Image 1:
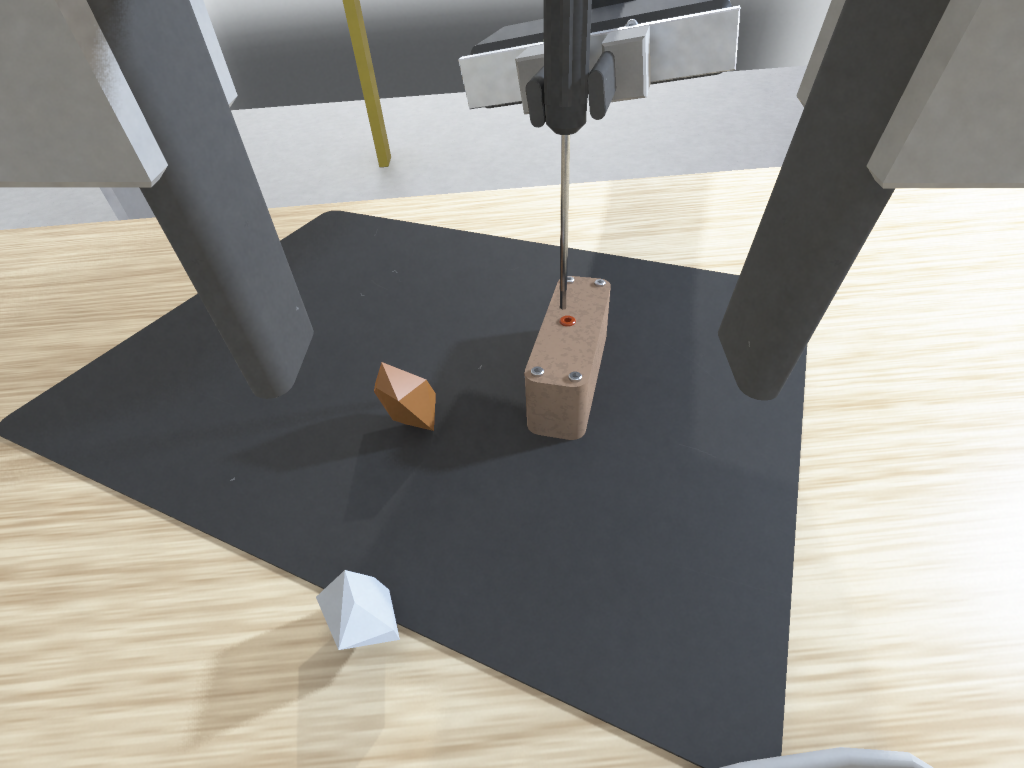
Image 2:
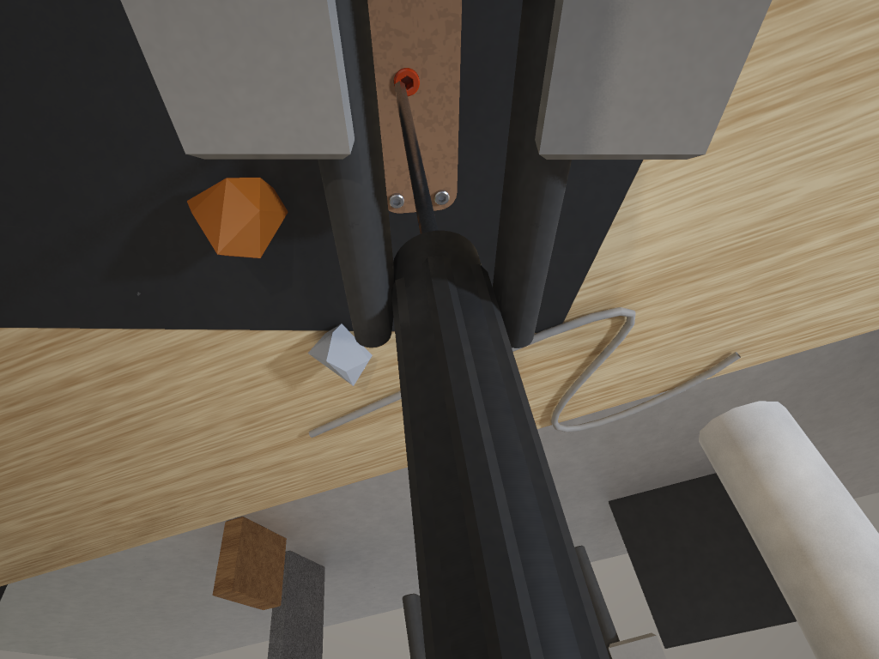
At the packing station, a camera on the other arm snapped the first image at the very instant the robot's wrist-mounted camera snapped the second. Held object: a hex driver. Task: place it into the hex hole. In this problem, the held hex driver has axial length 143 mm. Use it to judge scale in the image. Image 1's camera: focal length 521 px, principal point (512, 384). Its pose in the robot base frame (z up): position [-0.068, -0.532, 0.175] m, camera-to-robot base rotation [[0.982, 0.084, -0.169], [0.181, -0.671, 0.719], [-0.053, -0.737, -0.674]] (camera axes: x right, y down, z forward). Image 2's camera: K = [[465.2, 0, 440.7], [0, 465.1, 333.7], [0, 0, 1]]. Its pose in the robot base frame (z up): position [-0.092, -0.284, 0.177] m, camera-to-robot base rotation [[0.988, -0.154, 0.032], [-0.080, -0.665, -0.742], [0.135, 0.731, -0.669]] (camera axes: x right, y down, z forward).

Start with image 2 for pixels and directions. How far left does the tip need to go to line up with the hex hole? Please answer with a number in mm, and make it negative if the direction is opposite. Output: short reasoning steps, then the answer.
Tip at (399, 86), hex hole at (407, 83)
Gap along the axis ≈ 5.3 mm
Pushed straight in, it lands at (398, 79)
Its miss has a component of 7.7 px left
Scale that way ≈ 3.5 px/mm
Offset = 7.7 / 3.5 = 2.2 mm
Answer: -2.2
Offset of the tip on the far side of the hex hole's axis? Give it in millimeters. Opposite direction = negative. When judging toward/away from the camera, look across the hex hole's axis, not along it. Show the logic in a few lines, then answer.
Image 2: tip at (399, 86), hex hole at (407, 83)
Image 1: tip at (563, 308), hex hole at (567, 319)
Let g be the gap along the axis, d the offset away from image 2's camera, and s the offset to the right in image 2
s ≈ -2.2 mm
In image 2 it looks 0.4 mm out along the axis: 0.33 g + 0.94 d + 0.02 s = 0.4
In image 1 it looks 5.2 mm out along the axis: 0.81 g - 0.58 d = 5.2
Solving: g = 5.4 mm, d = -1.4 mm
Answer: -1.4
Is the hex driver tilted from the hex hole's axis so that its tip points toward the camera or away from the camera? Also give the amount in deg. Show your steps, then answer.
If it were straight, the hex driver would be seen about 20° from end-on
It's seen about 20° from end-on
Its rear end leans 20 - 20 = 0°
Answer: 0°
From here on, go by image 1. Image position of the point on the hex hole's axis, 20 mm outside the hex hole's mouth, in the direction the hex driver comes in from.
(568, 281)
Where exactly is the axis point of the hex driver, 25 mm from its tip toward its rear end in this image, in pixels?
(563, 258)
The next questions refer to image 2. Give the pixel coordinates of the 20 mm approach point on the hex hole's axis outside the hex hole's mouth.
(413, 112)
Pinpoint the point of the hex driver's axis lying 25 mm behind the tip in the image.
(407, 125)
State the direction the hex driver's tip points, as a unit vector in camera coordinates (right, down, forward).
[-0.14, -0.73, 0.67]
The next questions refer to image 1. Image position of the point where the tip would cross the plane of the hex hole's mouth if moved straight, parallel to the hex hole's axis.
(562, 317)
